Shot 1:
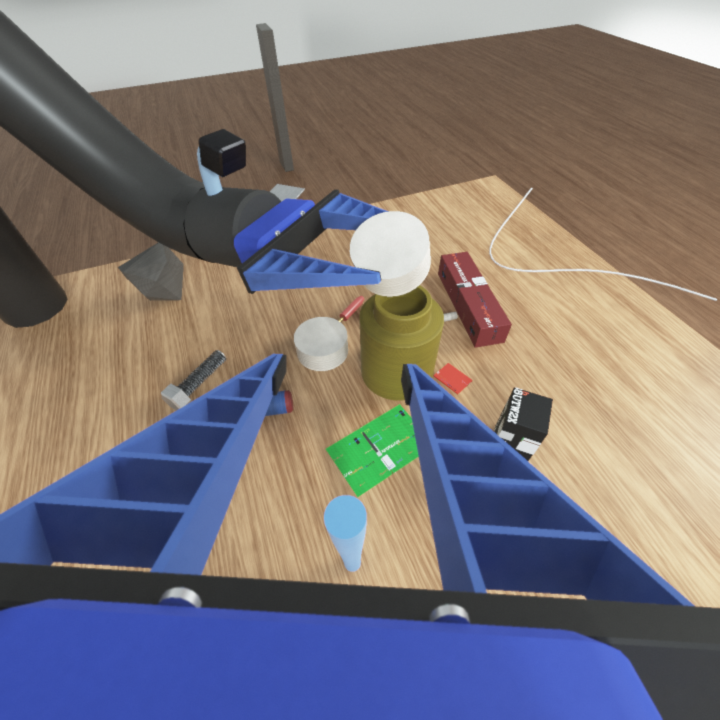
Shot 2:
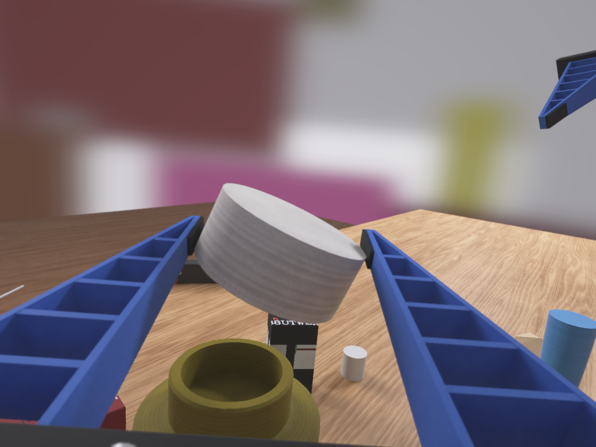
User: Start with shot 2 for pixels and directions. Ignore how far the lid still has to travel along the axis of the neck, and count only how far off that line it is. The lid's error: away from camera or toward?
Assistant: Toward the camera.
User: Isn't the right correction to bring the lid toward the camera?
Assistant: No
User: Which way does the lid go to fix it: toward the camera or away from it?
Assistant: Away from the camera, 6.7 mm.
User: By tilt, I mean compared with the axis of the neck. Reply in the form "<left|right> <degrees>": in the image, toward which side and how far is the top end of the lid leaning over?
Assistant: right 21
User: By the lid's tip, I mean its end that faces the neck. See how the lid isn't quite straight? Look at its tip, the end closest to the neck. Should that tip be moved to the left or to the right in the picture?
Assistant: Right
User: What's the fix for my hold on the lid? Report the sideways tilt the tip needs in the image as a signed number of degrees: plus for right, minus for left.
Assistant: 21°
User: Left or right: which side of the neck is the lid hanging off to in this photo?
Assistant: right
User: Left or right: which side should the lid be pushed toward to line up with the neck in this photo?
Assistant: left
